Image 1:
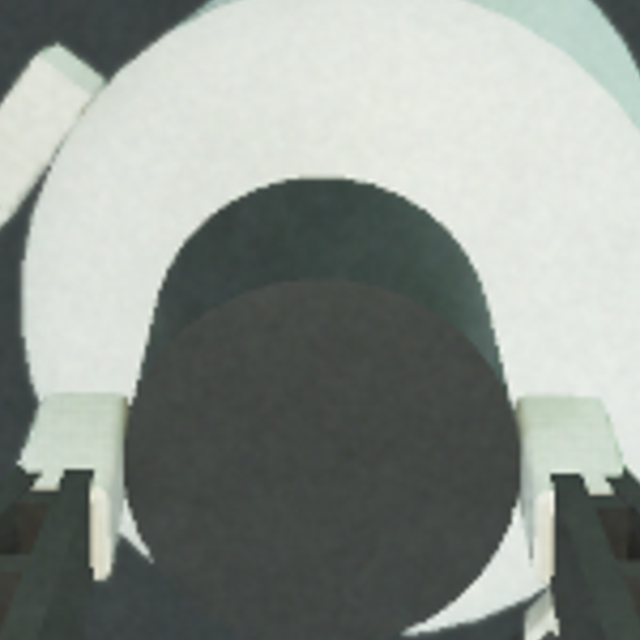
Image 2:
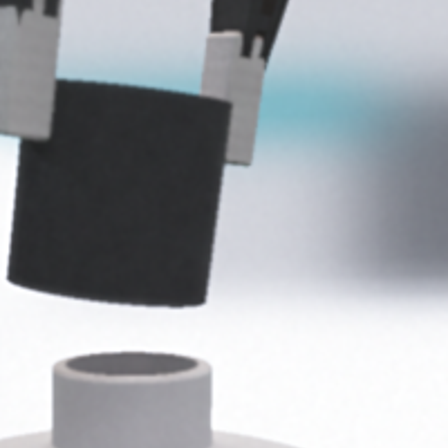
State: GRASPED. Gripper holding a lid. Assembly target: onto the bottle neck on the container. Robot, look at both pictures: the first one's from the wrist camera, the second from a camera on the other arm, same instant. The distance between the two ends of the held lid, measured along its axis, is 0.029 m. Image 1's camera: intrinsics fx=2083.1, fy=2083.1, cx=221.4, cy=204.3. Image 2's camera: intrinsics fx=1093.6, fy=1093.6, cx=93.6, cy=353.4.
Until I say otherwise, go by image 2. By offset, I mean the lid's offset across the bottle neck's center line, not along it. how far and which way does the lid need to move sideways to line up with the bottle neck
4 mm right

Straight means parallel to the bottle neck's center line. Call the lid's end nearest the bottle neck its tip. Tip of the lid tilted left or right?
Left

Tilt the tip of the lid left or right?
Right

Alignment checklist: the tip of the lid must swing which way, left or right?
right

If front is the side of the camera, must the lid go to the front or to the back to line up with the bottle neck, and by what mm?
To the front, 5 mm.

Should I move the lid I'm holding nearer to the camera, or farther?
I should move it nearer.
